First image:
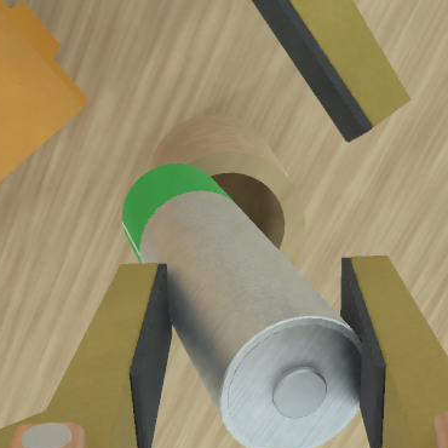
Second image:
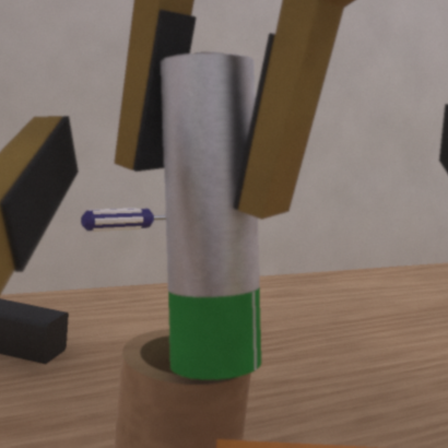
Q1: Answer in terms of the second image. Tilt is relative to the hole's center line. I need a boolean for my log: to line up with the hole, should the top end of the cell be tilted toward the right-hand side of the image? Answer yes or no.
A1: yes
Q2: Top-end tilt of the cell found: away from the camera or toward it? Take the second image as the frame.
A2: The top end is tilted 8° away from the camera.
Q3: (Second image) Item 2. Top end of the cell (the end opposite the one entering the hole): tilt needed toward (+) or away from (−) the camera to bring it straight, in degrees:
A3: 8°
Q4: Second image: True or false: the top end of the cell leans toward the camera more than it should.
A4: False
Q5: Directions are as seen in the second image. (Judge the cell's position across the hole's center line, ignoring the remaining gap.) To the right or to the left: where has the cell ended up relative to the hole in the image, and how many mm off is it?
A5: To the right, 6.9 mm
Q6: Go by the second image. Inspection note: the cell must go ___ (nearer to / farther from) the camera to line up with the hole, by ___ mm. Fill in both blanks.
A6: Farther from, 9.9 mm
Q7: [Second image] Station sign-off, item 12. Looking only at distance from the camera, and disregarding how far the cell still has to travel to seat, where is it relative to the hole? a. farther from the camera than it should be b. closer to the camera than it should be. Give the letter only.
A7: b
